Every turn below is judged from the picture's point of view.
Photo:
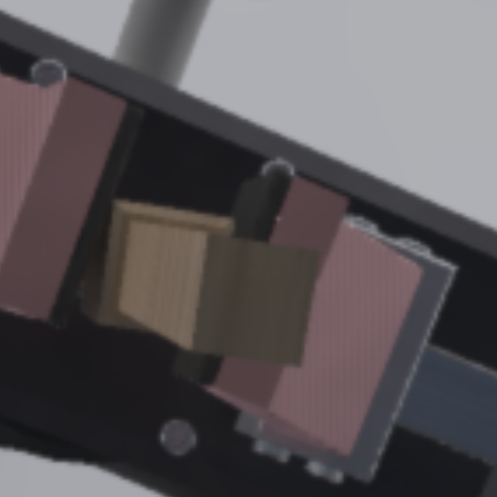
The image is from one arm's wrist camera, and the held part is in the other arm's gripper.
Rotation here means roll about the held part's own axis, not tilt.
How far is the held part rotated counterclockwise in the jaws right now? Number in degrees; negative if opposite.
13
